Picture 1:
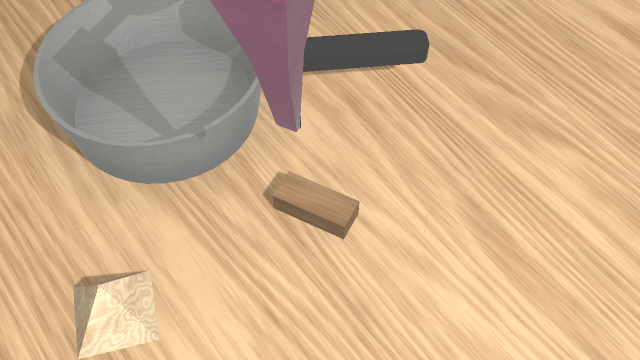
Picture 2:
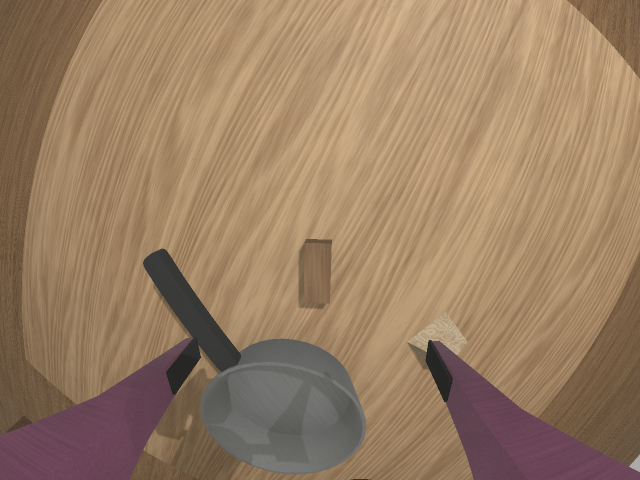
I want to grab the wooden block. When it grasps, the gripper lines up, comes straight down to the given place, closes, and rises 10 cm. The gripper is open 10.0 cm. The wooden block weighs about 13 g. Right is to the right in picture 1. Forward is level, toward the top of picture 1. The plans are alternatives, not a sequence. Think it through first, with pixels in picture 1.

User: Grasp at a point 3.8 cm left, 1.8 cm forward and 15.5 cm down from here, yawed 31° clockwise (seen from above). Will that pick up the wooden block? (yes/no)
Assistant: Open fingertips: (215, 226) and (334, 161)
Their height above the table: 1.1 cm
Way in: clear.
The fingers overlap it by 0.6 cm from their tips.
They meet a corner or a slope.
That's too steep for friction to hold.
Answer: no

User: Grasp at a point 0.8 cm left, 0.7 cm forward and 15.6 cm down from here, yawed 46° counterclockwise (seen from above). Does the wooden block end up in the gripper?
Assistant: Open fingertips: (294, 153) and (344, 265)
Their height above the table: 1.0 cm
Way in: clear.
The fingers overlap it by 0.7 cm from their tips.
Width at the pads: 3.8 cm
Once gripped, the pads press on it about 5° from head-on.
Weight: about 13 g
Center of mass: (315, 204), 0.1 cm horizontally from the middle of where it's gripped
The pads can hold that.
Answer: Yes

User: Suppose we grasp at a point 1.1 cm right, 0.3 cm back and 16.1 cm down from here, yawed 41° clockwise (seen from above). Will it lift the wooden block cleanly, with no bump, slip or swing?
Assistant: Open fingertips: (279, 247) and (407, 198)
Their height above the table: 0.5 cm
Way in: clear.
The fingers overlap it by 1.2 cm from their tips.
They meet a corner or a slope.
That's too steep for friction to hold.
Answer: No.

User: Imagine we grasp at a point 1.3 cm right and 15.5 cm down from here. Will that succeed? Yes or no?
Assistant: Open fingertips: (317, 272) and (375, 162)
Their height above the table: 1.1 cm
Way in: clear.
The fingers overlap it by 0.6 cm from their tips.
Width at the pads: 2.3 cm
Once gripped, the pads press on it head-on.
Weight: about 13 g
Center of mass: (315, 204), 2.5 cm horizontally from the middle of where it's gripped
The pads can hold that.
Answer: Yes

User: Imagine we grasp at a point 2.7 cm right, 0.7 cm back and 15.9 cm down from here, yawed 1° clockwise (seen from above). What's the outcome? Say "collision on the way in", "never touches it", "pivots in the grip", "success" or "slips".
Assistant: Open fingertips: (338, 285) and (395, 173)
Their height above the table: 0.6 cm
Way in: clear.
Between the pads: nothing. They close 0.6 cm to the side of it.
Answer: never touches it
